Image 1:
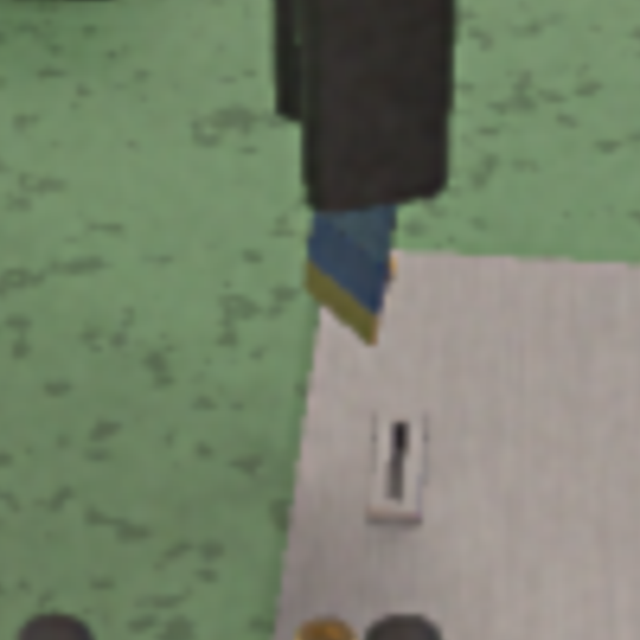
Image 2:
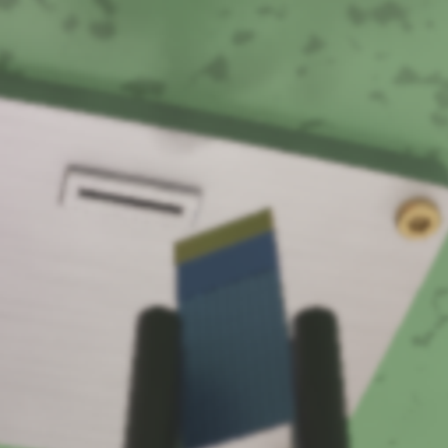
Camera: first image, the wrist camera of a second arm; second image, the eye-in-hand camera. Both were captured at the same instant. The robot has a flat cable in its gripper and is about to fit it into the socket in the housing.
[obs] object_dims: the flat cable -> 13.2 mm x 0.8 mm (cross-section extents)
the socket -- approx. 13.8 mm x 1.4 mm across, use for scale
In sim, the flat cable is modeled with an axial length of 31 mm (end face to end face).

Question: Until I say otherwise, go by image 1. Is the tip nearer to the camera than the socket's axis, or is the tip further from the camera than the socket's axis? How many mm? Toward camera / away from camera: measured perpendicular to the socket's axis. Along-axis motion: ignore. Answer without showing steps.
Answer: further, 10.1 mm

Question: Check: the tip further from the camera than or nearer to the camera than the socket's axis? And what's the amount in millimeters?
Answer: further, 10.1 mm

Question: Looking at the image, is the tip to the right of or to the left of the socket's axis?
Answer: left

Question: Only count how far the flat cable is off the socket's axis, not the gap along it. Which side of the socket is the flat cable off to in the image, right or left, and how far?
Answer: Left, 7.6 mm

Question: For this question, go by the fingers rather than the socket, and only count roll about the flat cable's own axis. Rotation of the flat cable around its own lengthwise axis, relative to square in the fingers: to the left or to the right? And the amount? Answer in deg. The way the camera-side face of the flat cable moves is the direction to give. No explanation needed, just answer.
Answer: right, 24°

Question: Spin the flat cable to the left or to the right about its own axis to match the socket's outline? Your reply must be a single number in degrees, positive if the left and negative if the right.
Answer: 40

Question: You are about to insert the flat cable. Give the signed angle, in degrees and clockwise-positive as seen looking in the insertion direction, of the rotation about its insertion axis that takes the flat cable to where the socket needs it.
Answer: +40°

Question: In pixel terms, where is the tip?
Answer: (338, 316)

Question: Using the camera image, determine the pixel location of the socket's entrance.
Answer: (398, 459)

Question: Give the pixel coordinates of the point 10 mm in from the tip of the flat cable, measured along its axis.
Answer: (350, 238)

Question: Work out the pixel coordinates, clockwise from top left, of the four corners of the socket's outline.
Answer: (395, 420), (407, 421), (401, 499), (388, 498)

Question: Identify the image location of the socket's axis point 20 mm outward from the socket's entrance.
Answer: (409, 310)

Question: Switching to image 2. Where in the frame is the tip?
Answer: (222, 226)

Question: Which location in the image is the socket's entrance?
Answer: (130, 202)

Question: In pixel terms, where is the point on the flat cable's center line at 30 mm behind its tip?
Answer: (240, 427)

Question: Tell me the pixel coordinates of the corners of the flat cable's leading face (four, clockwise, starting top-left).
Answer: (172, 241), (271, 205), (273, 209), (175, 245)

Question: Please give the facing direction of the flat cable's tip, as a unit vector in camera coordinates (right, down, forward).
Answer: [-0.06, -0.78, 0.62]

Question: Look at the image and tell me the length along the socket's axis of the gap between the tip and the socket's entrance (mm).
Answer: 11.7 mm

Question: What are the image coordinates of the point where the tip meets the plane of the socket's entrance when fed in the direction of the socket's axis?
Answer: (218, 169)

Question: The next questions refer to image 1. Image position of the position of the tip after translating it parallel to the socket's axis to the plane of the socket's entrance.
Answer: (334, 400)
